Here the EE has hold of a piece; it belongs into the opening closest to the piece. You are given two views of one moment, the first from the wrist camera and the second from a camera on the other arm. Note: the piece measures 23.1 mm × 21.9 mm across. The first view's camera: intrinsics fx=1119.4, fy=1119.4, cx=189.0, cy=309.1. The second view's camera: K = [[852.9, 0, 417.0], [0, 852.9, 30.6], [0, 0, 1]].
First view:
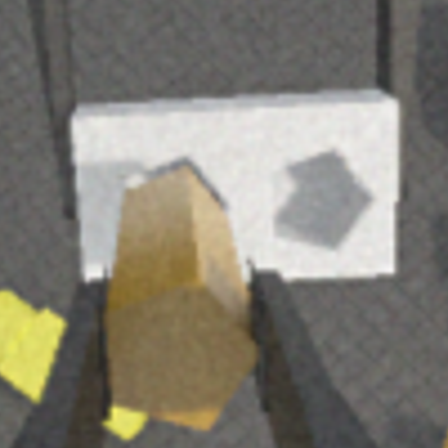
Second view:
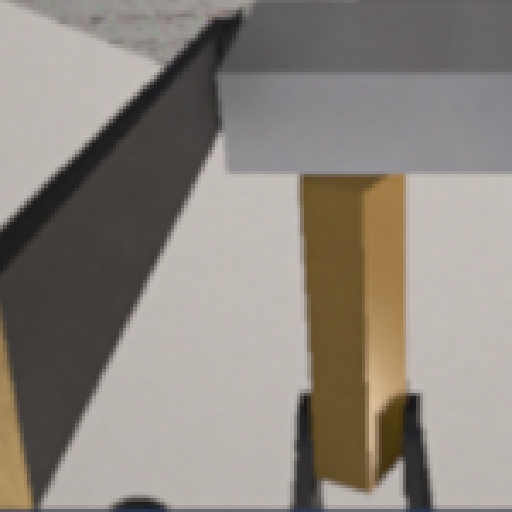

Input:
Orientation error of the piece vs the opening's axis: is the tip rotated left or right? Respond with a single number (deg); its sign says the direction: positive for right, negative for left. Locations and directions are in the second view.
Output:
0
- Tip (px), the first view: x=172, y=220
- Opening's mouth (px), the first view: x=171, y=210
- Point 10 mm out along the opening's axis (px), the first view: x=172, y=220
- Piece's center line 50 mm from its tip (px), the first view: x=175, y=288
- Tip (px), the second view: x=348, y=163
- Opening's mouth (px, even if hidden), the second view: x=347, y=120
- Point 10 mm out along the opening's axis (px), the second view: x=348, y=162
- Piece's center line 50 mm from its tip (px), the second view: x=354, y=348
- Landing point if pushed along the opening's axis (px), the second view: x=347, y=121
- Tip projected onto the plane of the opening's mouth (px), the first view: x=171, y=210
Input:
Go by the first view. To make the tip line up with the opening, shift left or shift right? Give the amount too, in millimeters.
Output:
0.0 mm
